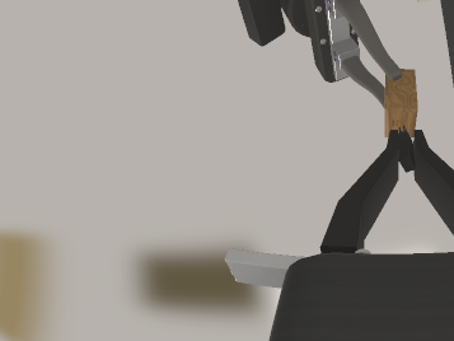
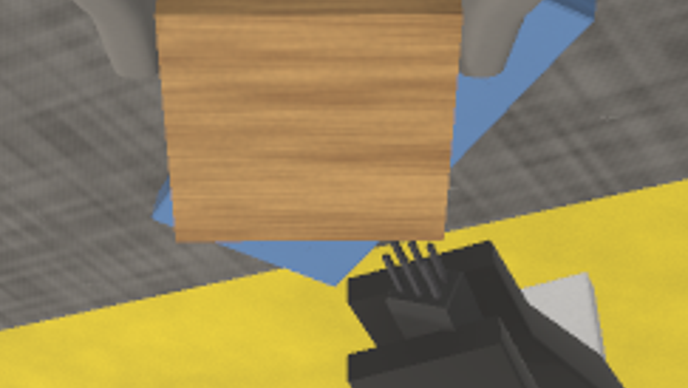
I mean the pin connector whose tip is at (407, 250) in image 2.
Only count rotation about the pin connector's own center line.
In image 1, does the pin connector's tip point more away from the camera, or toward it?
away

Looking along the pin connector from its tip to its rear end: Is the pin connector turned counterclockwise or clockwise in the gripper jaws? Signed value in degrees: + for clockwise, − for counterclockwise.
25
